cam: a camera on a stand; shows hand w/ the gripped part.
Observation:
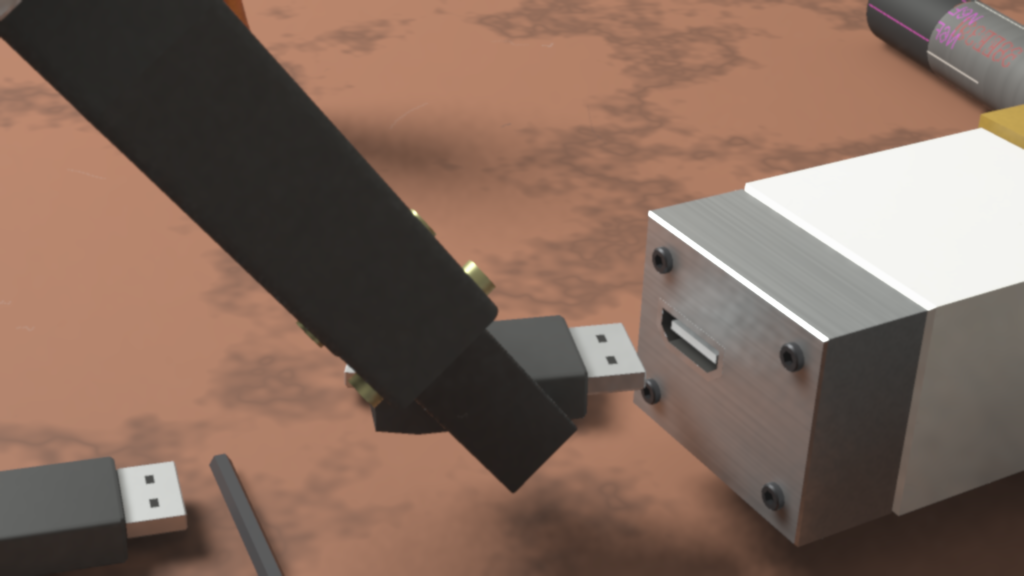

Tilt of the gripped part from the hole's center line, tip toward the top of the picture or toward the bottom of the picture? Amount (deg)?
down, 10 degrees
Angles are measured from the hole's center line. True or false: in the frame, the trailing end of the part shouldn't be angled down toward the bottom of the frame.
False
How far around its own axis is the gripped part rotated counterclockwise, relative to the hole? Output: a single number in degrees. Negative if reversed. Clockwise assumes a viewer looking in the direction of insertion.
0
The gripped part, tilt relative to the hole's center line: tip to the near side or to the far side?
near side
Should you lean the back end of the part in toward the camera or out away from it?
toward
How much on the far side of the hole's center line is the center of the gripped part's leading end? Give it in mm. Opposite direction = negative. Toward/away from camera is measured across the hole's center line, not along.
5.2
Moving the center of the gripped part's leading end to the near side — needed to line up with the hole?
yes
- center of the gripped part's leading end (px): (633, 359)
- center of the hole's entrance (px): (689, 343)
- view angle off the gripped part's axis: 76 degrees
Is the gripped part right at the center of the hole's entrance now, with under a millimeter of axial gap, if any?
no
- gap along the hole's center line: 6.8 mm
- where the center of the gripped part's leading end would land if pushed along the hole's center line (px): (671, 348)
